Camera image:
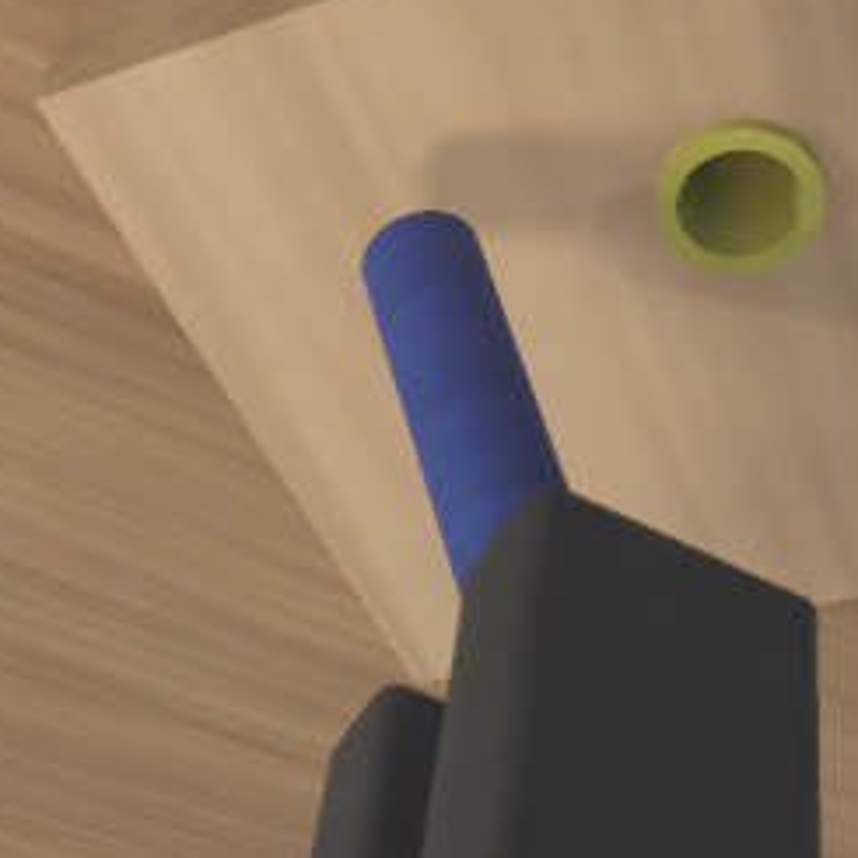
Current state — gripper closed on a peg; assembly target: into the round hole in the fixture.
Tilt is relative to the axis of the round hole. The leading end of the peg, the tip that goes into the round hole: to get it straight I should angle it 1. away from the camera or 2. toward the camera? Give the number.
1
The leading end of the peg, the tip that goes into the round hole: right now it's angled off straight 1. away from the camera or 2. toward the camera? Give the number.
2
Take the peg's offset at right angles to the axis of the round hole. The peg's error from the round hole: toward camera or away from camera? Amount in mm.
Away from camera, 1.6 mm.
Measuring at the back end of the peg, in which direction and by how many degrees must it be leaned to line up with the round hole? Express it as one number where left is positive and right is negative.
+19°
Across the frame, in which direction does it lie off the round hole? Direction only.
left
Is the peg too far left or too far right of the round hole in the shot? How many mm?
Left, 24.6 mm
